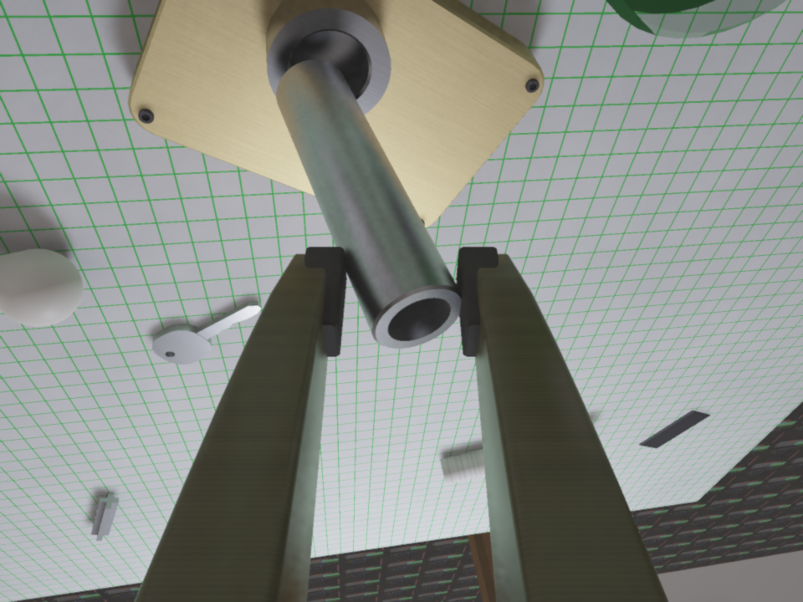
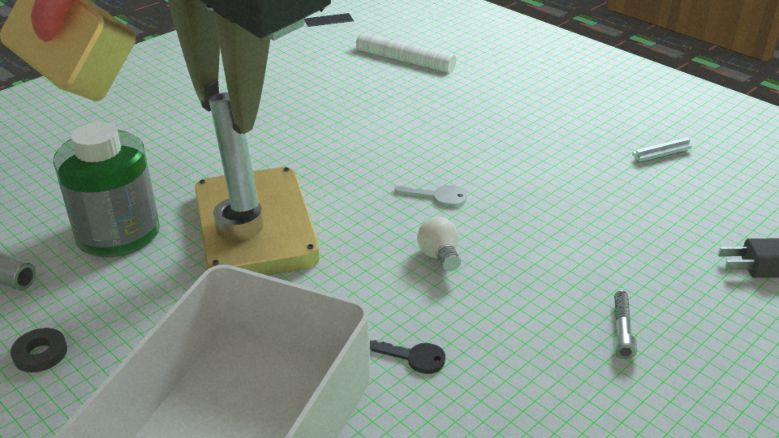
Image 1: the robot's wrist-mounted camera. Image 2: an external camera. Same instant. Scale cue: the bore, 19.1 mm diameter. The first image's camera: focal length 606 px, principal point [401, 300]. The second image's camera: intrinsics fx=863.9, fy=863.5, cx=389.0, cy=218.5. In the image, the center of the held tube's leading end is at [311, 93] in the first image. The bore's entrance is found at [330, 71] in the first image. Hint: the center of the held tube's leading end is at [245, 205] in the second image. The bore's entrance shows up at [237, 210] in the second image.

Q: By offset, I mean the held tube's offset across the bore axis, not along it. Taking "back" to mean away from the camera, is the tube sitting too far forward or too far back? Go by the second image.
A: too far forward
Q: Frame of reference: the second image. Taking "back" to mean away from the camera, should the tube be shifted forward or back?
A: back
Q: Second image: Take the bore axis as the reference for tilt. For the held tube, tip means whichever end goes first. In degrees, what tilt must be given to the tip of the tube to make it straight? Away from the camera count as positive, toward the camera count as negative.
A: +11°
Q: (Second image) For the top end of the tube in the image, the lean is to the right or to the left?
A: left
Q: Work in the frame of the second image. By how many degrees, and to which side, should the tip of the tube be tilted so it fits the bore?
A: 4° to the left
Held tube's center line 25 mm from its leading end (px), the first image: [342, 157]
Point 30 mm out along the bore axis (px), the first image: [342, 143]
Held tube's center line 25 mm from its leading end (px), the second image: [237, 168]
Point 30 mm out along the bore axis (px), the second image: [232, 170]
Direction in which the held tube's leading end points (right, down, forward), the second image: [0.10, 0.89, 0.44]
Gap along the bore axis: 5.1 mm
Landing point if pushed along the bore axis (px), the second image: [245, 211]
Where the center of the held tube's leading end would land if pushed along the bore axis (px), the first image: [310, 82]
